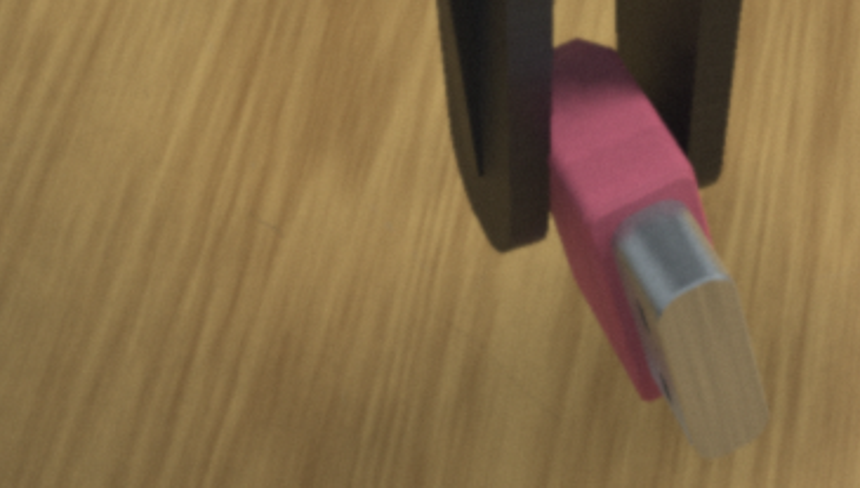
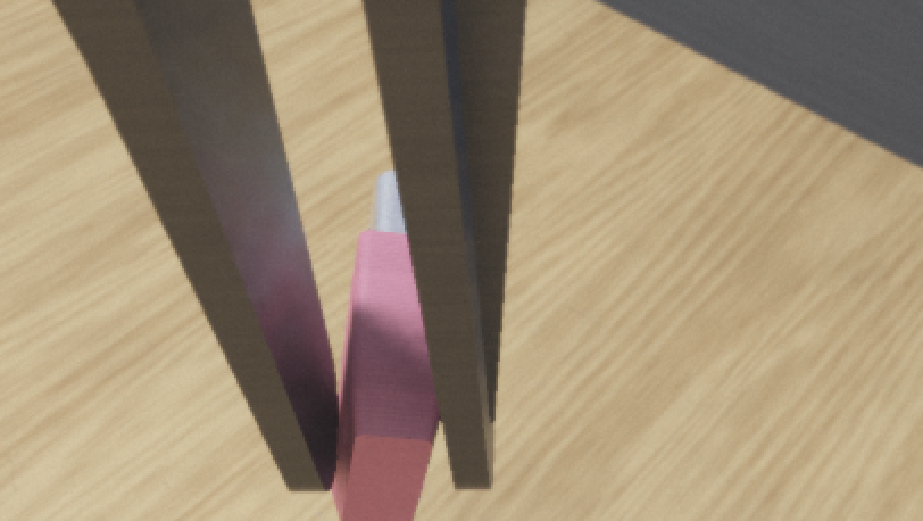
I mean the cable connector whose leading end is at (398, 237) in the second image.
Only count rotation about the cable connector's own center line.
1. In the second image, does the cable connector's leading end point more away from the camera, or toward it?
away
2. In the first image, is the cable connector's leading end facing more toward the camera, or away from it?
toward
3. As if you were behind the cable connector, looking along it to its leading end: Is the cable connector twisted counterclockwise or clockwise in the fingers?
clockwise
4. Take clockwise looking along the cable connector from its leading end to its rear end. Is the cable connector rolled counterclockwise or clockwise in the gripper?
counterclockwise
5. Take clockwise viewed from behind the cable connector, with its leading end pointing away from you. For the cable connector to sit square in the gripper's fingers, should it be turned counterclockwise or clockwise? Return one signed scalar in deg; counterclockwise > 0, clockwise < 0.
12
